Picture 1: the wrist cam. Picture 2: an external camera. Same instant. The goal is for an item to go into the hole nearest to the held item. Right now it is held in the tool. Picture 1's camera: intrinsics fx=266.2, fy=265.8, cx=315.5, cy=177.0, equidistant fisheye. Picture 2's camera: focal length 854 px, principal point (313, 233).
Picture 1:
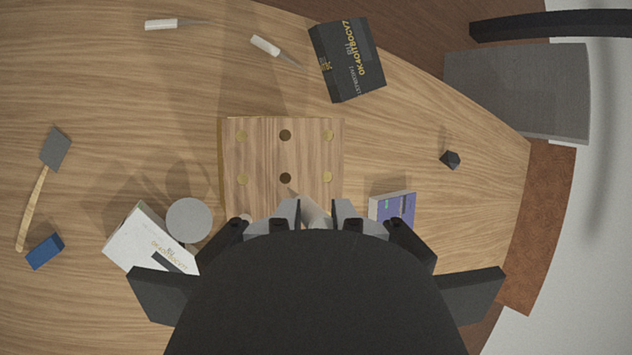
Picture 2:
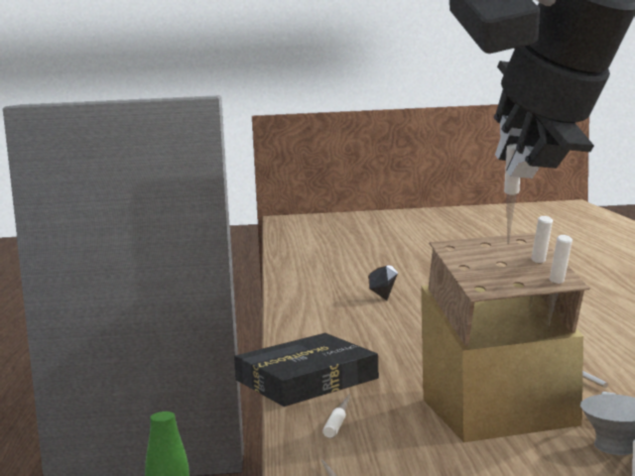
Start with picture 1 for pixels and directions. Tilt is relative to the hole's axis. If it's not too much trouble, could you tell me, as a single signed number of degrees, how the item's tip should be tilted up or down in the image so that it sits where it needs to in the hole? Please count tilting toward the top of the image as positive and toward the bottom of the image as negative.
+3°

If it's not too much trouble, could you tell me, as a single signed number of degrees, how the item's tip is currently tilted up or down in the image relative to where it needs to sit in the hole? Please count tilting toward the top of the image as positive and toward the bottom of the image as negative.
-3°

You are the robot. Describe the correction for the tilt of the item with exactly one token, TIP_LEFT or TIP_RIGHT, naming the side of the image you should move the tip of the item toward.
TIP_RIGHT

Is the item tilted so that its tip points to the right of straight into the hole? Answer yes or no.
no

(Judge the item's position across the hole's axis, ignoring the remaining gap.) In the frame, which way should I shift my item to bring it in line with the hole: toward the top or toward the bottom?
top

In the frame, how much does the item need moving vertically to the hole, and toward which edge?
3.2 mm, toward the top edge
